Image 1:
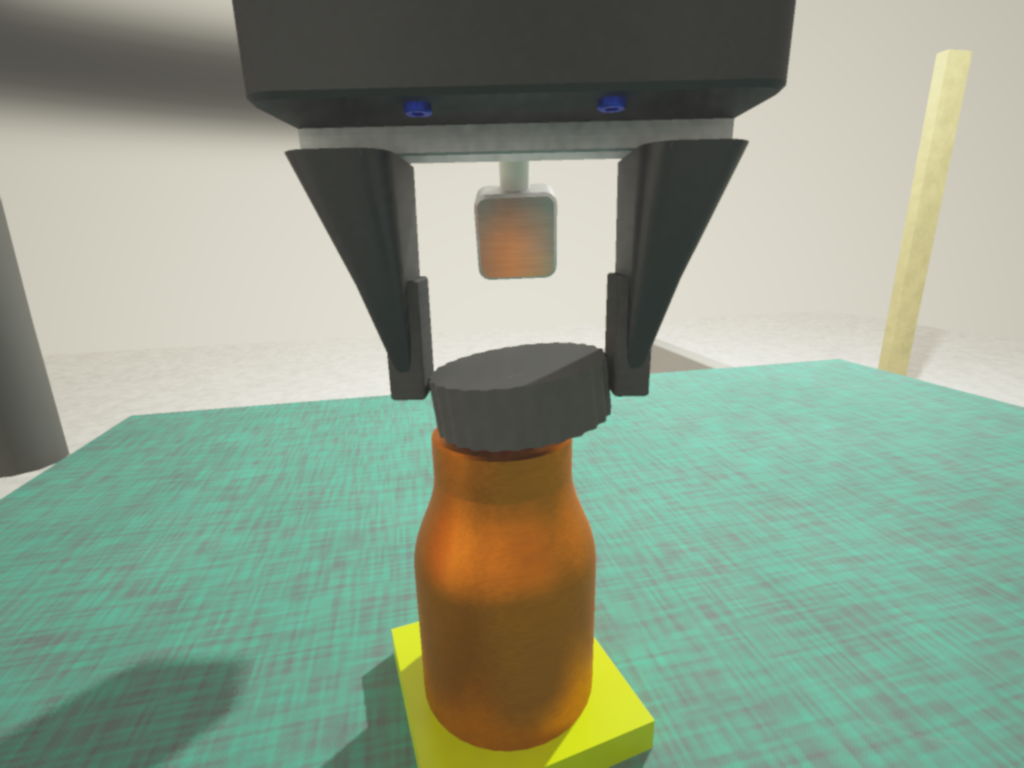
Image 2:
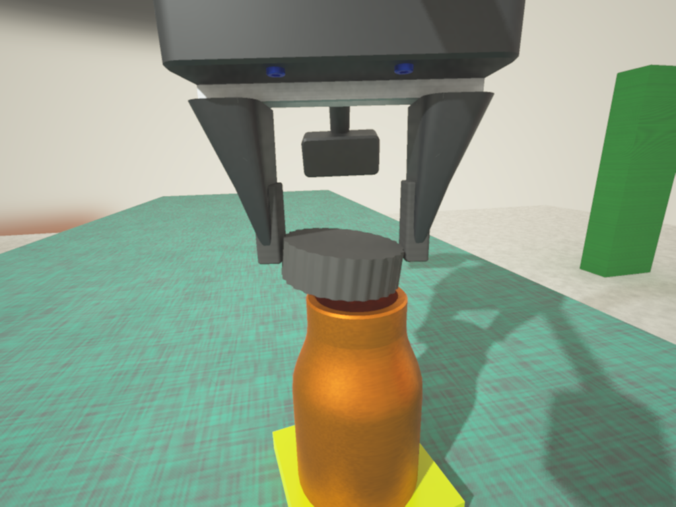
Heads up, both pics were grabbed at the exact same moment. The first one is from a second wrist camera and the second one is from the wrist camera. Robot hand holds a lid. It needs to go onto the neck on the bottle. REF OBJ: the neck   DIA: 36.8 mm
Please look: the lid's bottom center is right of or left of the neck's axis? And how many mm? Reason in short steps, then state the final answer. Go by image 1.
Bottom at (523, 415), neck at (501, 429)
Gap along the axis ≈ 5.3 mm
Pushed straight on, it lands at (524, 435)
Its miss has a component of 22.2 px right
Scale that way ≈ 3.88 px/mm
Offset = 22.2 / 3.88 = 5.7 mm
So: Right, 5.7 mm
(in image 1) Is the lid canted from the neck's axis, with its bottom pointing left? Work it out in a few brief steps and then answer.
Bottom at (523, 415)
10 mm back along its center line: (518, 377)
If it were straight, that would be at (523, 377)
The difference has a component of 4.8 px left
At about 4.07 px/mm, that's 4.8 / 4.07 = 1.2 mm
Its top leans asin(1.2 / 10) = 7° that way, so its bottom points right
So: No
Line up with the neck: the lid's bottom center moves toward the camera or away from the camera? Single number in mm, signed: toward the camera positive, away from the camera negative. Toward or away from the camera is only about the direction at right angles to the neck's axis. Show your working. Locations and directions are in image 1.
Image 1: bottom at (523, 415), neck at (501, 429)
Image 2: bottom at (340, 276), neck at (356, 293)
Let g be the gap along the axis, d the offset away from image 1's camera, and s the offset to the right in image 1
s ≈ 5.7 mm
In image 1 it looks 3.3 mm out along the axis: 0.93 g + 0.36 d - 0.01 s = 3.3
In image 2 it looks 6.4 mm out along the axis: 0.92 g - 0.39 d - 0.02 s = 6.4
Solving: g = 5.3 mm, d = -4.3 mm
So: -4.3
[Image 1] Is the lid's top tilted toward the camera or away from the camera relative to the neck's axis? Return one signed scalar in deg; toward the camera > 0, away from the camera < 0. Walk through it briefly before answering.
If it were straight, the lid would be seen about 70° from end-on
It's seen about 71° from end-on
Its top leans 71 - 70 = 1° away from the camera, so its bottom points toward the camera
So: -1
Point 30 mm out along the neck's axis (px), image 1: (498, 315)
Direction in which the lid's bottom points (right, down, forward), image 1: [0.14, 0.95, 0.27]
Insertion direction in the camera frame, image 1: [0.02, 0.96, 0.28]
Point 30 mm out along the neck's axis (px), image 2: (355, 212)
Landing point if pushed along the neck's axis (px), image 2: (340, 289)
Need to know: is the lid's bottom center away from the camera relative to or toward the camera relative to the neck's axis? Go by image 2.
Away
